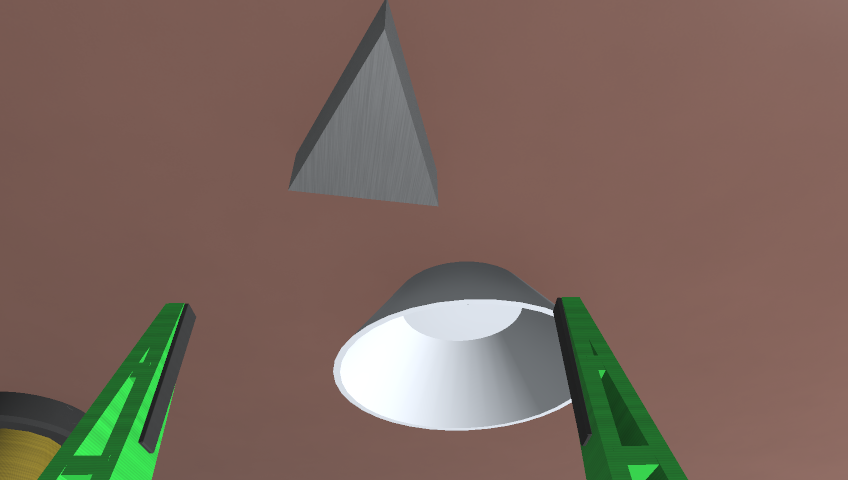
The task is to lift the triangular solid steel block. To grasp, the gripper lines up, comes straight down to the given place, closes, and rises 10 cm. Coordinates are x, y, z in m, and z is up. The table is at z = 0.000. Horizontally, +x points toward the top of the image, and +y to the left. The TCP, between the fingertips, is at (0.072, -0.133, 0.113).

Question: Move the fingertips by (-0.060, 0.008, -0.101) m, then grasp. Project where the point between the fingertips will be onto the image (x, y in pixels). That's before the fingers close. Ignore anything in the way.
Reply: (376, 191)

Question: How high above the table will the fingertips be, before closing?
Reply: 0.012 m

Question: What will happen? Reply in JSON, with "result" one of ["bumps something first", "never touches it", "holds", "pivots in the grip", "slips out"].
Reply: {"result": "slips out"}
